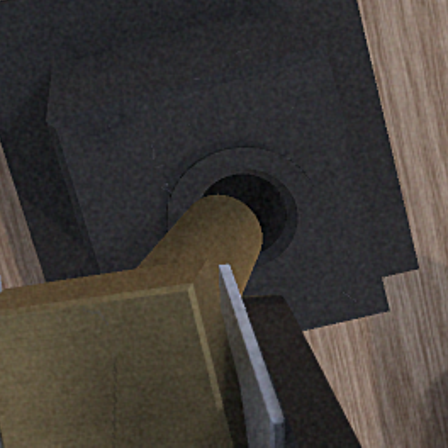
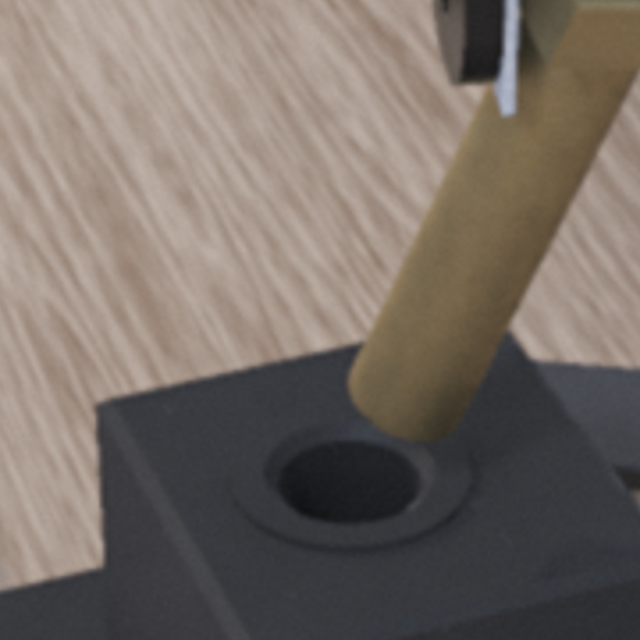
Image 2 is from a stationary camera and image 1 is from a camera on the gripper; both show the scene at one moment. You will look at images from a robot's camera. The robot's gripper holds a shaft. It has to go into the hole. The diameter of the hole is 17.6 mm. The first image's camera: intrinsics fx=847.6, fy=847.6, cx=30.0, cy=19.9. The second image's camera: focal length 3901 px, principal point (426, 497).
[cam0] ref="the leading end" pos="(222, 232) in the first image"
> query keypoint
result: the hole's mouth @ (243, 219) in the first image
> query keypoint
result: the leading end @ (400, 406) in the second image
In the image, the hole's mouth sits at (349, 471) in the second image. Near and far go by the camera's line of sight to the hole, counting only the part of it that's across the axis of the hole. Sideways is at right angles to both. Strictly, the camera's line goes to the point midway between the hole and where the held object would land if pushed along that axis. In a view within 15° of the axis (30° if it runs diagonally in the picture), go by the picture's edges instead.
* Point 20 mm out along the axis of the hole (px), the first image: (265, 270)
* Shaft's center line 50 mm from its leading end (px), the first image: (163, 327)
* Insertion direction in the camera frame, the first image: [0.06, -0.21, 0.98]
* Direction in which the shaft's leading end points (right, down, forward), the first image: [0.36, -0.01, 0.93]
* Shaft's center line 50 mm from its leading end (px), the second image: (547, 108)
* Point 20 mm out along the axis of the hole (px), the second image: (348, 336)
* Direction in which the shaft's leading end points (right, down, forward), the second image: [-0.33, 0.64, 0.69]
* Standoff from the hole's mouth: 11.4 mm
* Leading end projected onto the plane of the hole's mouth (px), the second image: (400, 482)
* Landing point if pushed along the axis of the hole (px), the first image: (212, 205)
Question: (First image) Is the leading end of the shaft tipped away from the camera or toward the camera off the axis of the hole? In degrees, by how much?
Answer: Away, 18°
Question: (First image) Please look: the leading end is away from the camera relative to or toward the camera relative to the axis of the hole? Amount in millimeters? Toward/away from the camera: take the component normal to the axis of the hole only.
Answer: Toward, 4.8 mm
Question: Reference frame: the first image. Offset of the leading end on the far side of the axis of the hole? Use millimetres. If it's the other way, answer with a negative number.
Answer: -4.8
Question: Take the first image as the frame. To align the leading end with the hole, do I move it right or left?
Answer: Right
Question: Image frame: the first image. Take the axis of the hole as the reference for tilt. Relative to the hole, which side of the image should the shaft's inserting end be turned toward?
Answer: Left
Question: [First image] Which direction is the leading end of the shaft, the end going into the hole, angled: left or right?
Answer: right
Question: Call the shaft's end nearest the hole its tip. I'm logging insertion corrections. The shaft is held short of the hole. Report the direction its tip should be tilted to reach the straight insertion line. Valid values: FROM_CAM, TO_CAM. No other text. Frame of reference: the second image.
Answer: TO_CAM
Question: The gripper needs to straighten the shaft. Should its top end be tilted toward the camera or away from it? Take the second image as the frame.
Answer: away
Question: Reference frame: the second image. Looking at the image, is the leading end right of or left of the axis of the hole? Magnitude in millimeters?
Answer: Right, 6.2 mm
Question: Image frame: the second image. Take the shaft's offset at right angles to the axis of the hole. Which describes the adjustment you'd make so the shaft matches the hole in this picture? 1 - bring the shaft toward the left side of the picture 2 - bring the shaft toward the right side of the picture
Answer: 1
